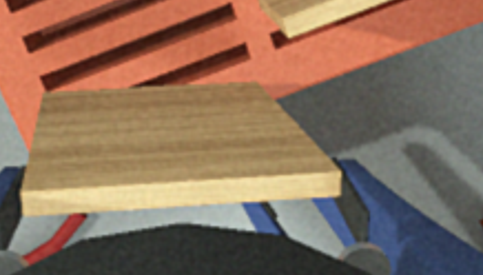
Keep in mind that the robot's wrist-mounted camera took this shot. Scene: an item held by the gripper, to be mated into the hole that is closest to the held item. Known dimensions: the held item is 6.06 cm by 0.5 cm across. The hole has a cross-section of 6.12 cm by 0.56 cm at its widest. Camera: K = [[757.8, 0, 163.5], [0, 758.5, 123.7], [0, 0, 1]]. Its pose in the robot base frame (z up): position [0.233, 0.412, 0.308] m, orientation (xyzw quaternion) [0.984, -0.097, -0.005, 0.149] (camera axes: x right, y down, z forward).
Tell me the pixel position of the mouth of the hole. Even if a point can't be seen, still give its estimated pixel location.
[153, 87]

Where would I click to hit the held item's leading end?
[151, 94]

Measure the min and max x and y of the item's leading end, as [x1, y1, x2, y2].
[42, 80, 256, 109]

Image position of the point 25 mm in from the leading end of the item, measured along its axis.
[159, 119]

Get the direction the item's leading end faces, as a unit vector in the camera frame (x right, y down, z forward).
[-0.10, -0.28, 0.95]

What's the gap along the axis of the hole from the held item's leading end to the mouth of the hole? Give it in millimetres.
Can't tell exactly from nearly end-on: probably 10 to 34 mm. A side view would help.

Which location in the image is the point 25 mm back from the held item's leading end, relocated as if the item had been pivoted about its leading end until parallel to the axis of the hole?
[151, 120]

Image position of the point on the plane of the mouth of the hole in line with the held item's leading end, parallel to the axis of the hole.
[151, 83]

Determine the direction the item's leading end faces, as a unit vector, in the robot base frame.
[-0.08, 0.00, -1.00]

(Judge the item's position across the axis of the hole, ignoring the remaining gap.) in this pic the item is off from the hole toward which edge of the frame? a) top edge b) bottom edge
a

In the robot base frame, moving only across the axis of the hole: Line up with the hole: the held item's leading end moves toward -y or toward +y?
-y

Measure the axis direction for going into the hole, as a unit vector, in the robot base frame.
[0.00, 0.00, -1.00]

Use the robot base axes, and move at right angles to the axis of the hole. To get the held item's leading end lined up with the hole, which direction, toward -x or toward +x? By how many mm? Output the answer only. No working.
0 mm

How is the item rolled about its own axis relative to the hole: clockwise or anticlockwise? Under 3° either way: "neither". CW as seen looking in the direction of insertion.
Clockwise

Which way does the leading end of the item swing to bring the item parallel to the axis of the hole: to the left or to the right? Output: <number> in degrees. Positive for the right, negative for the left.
5

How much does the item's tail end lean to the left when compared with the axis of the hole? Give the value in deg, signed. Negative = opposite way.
-5
